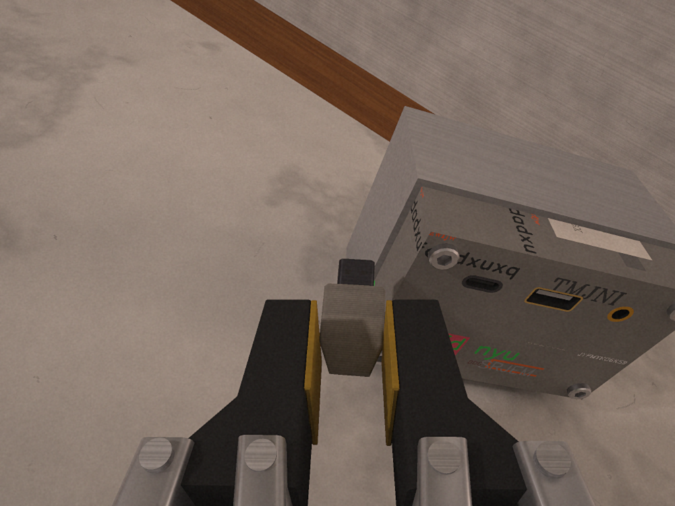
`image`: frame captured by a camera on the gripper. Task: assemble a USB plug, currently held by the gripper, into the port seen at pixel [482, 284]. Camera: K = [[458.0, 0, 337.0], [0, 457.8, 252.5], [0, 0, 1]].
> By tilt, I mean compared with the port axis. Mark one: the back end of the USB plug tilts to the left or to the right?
left
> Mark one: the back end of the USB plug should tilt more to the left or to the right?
right
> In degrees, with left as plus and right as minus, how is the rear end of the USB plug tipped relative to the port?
+8°
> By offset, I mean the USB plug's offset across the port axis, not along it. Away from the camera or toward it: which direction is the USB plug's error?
Toward the camera.
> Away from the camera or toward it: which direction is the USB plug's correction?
Away from the camera.
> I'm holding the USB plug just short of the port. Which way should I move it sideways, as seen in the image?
Right.
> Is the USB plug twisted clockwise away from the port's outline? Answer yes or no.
No
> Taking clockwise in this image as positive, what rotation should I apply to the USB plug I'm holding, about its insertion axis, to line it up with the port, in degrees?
+17°
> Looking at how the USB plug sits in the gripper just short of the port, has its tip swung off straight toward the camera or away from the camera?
Its tip has swung 20° toward the camera.
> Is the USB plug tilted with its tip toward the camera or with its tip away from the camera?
It's tilted 20° with its tip toward the camera.
